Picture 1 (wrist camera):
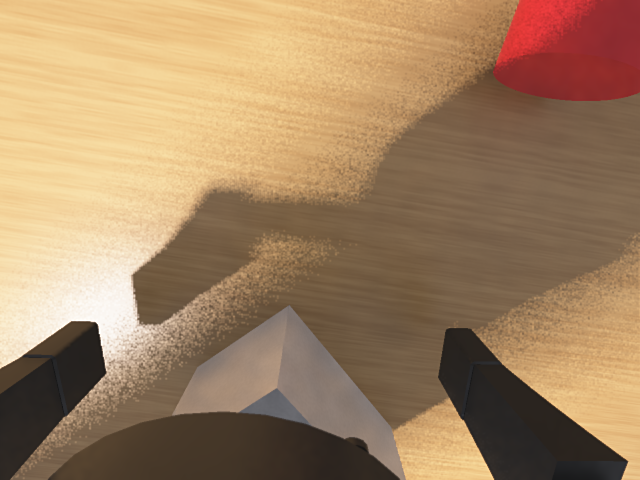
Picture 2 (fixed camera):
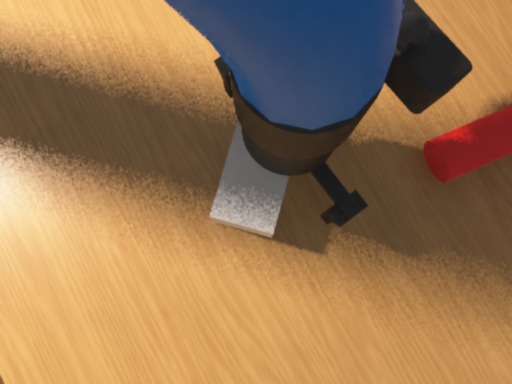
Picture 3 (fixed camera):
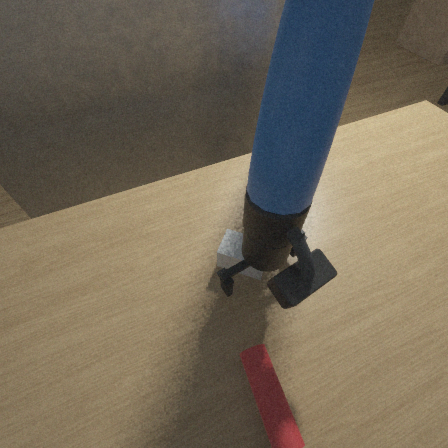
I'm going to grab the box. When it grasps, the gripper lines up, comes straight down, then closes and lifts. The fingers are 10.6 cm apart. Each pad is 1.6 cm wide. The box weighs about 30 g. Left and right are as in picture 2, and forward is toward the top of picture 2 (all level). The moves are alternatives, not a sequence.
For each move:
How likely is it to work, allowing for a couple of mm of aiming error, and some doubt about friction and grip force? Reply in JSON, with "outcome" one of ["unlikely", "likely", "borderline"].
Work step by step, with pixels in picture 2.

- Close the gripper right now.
Open fingertips: (241, 91) and (330, 207)
Their height above the table: 1.5 cm
Way in: clear.
The fingers overlap it by 2.5 cm from their tips.
They meet a corner or a slope.
That's too steep for friction to hold.
Answer: {"outcome": "unlikely"}

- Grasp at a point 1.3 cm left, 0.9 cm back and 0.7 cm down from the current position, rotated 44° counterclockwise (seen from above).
Open fingertips: (195, 151) and (339, 174)
Their height above the table: 0.8 cm
Way in: clear.
The fingers overlap it by 3.2 cm from their tips.
Width at the pads: 4.5 cm
Once gripped, the pads press on it about 5° from head-on.
Weight: about 30 g
Center of mass: (255, 181), 1.7 cm horizontally from the middle of where it's gripped
The pads can hold that.
Answer: {"outcome": "likely"}

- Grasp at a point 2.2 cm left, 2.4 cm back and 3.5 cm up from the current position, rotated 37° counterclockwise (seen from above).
Open fingertips: (176, 150) and (334, 195)
Their height above the table: 5.0 cm
Way in: clear.
Between the pads: nothing. They close 1.0 cm short of it.
Answer: {"outcome": "unlikely"}
